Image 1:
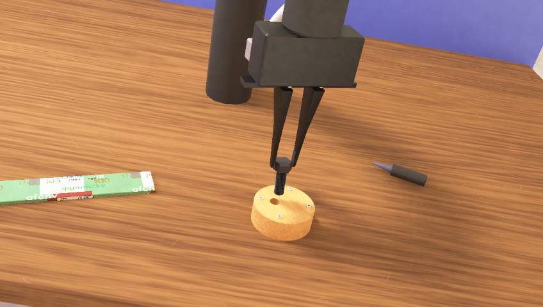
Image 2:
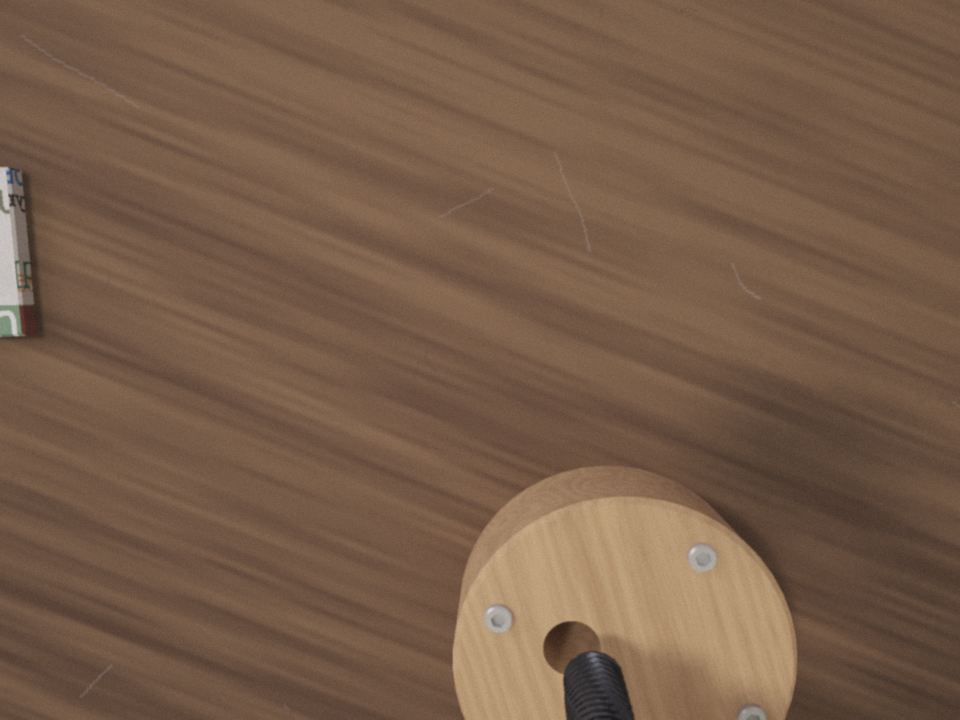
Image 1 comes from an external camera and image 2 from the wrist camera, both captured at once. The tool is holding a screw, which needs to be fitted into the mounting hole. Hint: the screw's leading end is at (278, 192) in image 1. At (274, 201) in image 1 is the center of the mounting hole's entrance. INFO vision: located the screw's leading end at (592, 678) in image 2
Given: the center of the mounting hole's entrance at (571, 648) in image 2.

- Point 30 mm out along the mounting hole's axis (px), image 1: (279, 180)
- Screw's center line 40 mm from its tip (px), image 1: (282, 163)
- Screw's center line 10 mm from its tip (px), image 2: (598, 708)
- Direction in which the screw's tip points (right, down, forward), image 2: [0.07, -0.07, 1.00]
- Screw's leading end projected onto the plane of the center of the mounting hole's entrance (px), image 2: (585, 646)
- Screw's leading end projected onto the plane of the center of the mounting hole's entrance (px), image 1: (276, 201)
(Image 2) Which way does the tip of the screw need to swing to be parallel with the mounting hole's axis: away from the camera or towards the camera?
Towards
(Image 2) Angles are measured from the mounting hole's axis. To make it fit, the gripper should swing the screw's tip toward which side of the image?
Left
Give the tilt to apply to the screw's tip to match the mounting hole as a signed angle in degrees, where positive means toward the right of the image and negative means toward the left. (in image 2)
-2°
